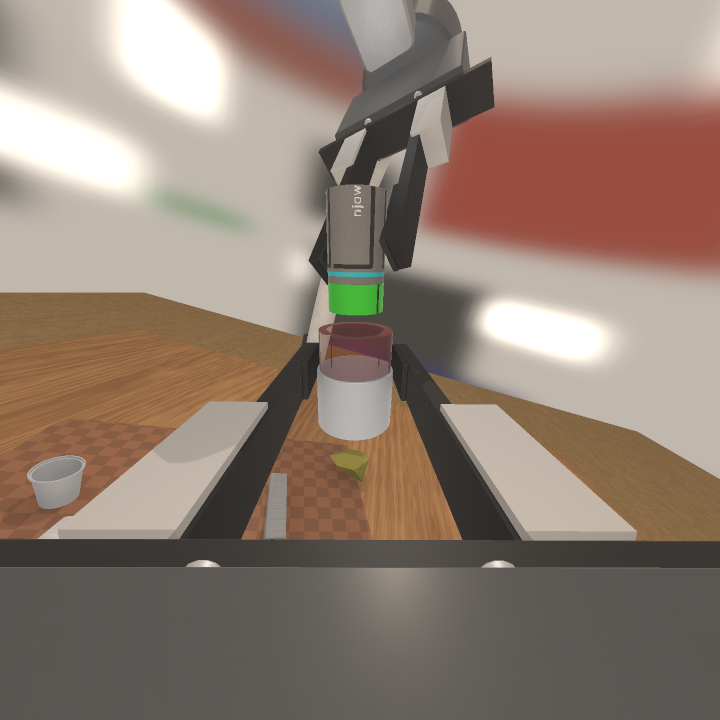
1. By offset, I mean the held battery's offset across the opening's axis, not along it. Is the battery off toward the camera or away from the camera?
toward the camera
